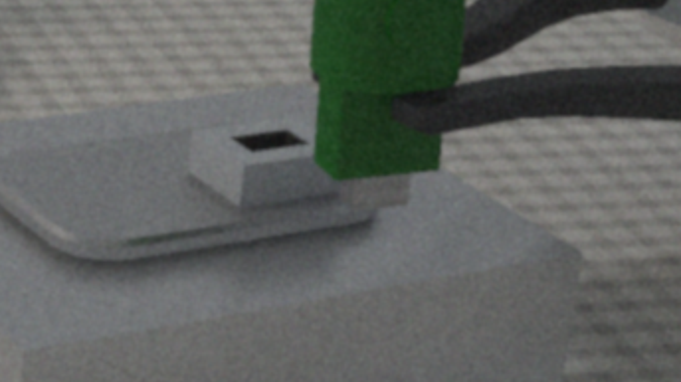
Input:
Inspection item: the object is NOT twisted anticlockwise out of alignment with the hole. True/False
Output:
True

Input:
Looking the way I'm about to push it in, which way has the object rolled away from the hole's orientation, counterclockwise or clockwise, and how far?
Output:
Clockwise, 9.9°.

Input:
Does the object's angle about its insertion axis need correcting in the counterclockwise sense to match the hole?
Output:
Yes.

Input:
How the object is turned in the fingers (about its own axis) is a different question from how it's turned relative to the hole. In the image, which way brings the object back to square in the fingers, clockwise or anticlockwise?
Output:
anticlockwise

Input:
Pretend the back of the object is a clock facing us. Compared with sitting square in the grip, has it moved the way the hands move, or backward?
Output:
It has moved the way the hands move, 17.0°.

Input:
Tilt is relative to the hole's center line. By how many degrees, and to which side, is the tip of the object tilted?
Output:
2.3° to the right

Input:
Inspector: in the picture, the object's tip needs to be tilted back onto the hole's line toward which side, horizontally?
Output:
Left

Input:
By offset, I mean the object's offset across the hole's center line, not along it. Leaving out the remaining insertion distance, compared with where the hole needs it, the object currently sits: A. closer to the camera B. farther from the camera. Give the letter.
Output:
A

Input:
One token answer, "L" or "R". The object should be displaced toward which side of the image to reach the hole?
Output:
L

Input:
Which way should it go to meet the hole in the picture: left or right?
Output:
Left
